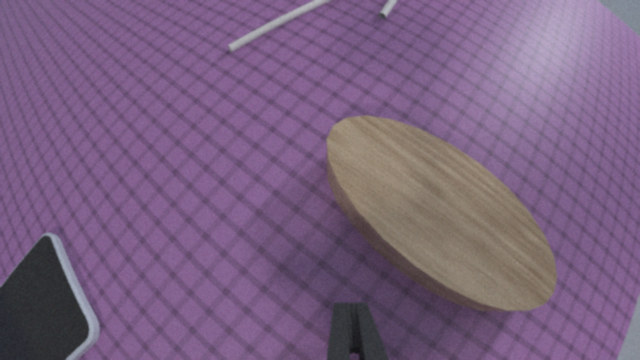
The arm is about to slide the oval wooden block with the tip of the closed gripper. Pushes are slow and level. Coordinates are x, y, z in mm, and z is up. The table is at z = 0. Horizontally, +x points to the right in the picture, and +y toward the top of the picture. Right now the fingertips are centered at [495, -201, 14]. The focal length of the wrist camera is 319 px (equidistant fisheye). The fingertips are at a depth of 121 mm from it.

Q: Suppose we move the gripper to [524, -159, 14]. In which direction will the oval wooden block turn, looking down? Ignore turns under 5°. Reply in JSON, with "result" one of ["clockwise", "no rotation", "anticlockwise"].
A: {"result": "clockwise"}

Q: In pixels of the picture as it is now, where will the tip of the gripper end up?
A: [411, 205]

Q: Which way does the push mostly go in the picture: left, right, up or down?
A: up

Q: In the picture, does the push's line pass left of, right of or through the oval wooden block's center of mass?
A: Left of it

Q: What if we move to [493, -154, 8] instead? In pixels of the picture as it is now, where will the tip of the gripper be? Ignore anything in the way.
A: [342, 200]

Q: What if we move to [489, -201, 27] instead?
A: [336, 306]
